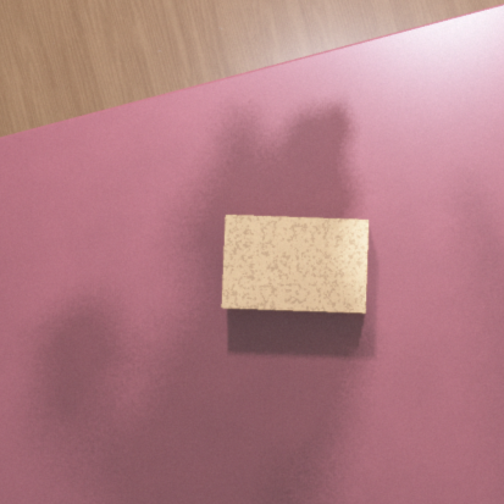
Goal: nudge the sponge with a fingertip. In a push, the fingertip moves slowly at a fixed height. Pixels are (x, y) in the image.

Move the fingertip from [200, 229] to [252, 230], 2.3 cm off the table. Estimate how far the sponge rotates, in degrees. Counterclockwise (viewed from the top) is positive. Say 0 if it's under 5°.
-8
